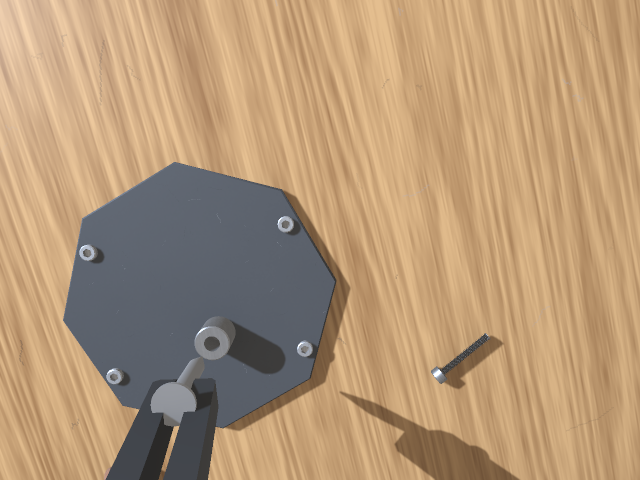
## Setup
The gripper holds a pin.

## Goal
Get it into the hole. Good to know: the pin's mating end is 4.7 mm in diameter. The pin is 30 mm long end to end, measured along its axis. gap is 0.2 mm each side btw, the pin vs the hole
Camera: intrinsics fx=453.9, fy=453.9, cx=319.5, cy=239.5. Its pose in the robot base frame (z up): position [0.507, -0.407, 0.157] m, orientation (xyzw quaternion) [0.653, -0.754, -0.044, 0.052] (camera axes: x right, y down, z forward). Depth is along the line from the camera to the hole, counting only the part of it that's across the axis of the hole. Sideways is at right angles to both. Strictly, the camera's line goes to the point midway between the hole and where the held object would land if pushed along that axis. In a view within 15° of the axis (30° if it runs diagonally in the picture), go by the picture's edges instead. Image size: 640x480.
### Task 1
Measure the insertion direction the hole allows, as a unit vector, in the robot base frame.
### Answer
[0.00, 0.00, -1.00]

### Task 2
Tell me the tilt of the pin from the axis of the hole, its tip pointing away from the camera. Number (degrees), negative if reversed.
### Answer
2

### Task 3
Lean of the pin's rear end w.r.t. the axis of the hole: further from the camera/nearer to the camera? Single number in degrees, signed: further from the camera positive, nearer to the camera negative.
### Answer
-2

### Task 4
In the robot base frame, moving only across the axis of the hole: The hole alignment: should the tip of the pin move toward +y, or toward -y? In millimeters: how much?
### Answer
0 mm
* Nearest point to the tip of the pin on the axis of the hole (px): (203, 358)
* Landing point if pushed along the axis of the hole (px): (210, 342)
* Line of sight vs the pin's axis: 23°

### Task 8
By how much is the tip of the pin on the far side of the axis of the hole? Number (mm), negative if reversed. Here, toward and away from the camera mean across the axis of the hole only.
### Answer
0

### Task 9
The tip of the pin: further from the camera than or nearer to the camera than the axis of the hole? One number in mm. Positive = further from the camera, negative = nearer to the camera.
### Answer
0
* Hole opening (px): (211, 343)
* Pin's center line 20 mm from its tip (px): (184, 386)
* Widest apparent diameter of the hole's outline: 16 px
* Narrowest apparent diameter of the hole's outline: 15 px
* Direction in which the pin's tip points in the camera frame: [-0.04, -0.11, 0.99]

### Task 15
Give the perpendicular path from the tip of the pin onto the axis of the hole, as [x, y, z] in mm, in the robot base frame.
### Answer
[-0.4, -0.4, 0.0]
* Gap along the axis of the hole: 12 mm

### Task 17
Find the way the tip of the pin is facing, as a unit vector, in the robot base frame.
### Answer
[-0.02, 0.03, -1.00]
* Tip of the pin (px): (201, 357)
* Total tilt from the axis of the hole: 2°
